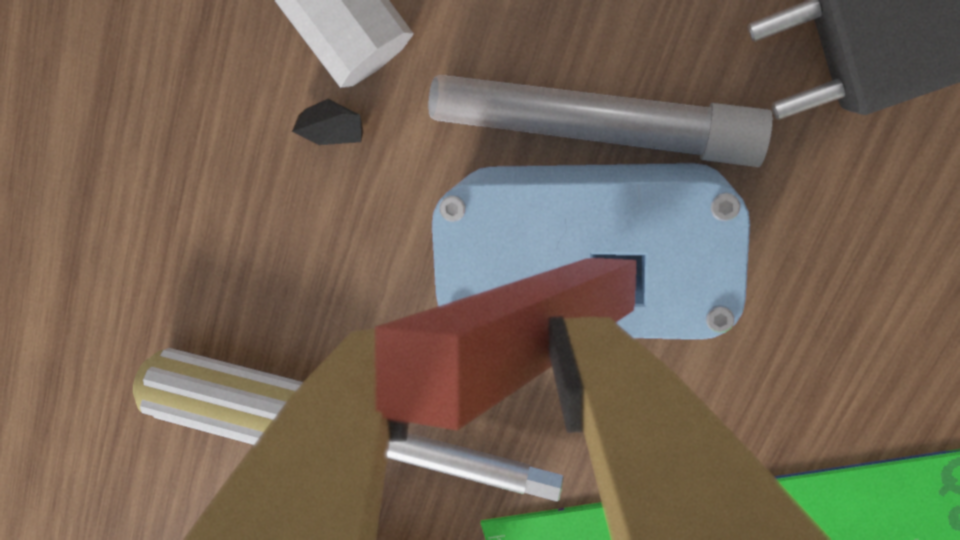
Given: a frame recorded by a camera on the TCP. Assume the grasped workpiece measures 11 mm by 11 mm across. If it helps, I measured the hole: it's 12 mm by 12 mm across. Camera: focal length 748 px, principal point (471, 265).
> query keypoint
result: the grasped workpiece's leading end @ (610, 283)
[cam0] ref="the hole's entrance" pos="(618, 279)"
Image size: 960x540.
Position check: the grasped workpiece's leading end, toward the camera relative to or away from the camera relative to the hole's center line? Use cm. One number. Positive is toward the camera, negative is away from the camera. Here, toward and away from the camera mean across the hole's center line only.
0.15

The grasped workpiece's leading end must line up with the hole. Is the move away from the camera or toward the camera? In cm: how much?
away, 0.15 cm

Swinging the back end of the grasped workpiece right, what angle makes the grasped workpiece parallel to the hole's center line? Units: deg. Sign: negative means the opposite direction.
14

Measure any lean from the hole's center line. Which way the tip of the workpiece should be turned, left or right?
It should be turned to the left.

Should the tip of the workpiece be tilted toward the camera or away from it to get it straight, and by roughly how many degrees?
Toward the camera, 9°

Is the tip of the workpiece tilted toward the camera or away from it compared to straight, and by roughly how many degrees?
Away from the camera, 9°

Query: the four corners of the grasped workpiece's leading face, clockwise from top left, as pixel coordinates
(586, 257), (636, 260), (634, 310), (585, 306)

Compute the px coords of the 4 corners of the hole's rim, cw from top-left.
(592, 254), (645, 254), (644, 304), (592, 303)

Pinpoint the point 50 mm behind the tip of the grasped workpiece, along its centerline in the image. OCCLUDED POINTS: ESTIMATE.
(529, 322)

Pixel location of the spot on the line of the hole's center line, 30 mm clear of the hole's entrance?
(618, 323)

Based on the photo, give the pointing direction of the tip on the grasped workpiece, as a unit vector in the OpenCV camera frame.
[0.43, -0.10, 0.90]

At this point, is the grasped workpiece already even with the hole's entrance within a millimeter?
no

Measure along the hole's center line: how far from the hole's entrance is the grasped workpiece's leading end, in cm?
0.85 cm

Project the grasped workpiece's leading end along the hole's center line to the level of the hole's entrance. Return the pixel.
(610, 273)

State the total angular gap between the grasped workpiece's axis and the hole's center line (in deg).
17 deg
